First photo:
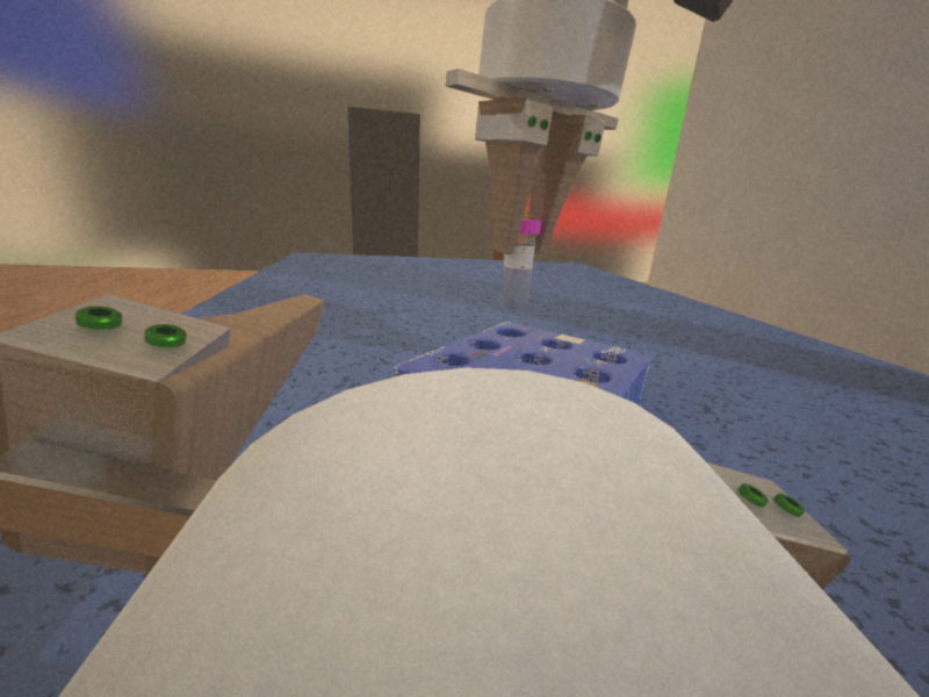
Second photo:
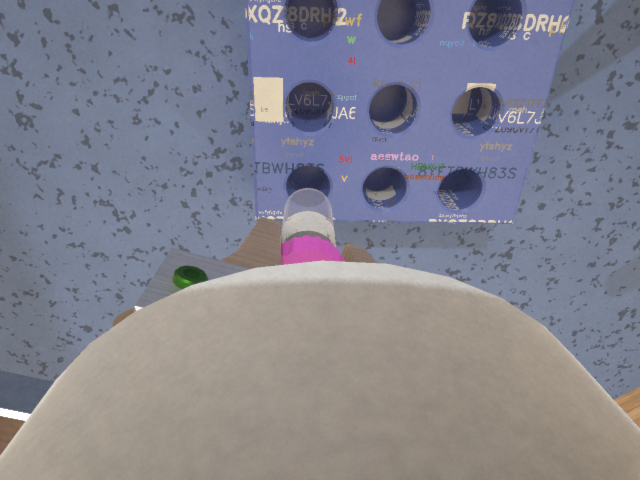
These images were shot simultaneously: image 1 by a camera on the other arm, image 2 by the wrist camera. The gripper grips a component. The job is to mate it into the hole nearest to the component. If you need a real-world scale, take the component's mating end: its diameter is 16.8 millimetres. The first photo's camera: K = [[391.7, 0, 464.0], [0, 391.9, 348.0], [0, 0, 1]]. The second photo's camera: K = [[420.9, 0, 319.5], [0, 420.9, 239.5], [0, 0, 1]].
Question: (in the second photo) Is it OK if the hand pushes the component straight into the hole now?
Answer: Yes. It's lined up and straight, so slide it straight in.
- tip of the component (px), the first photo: (513, 308)
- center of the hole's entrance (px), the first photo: (510, 332)
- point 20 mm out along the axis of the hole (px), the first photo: (513, 301)
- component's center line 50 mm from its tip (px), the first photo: (522, 224)
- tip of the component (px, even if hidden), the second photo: (308, 202)
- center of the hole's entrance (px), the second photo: (308, 187)
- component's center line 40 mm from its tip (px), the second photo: (307, 259)
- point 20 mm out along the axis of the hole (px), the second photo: (307, 208)
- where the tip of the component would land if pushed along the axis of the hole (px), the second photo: (308, 186)
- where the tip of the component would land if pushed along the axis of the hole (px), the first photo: (511, 332)
